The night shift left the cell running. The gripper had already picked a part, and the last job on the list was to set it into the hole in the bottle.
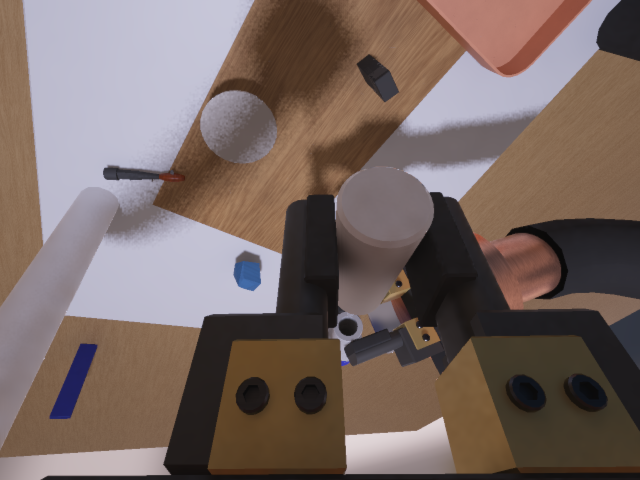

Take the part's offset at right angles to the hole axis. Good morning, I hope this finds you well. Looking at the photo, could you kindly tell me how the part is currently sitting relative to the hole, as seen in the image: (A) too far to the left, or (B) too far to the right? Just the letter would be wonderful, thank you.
A
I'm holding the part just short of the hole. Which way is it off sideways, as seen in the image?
Left.
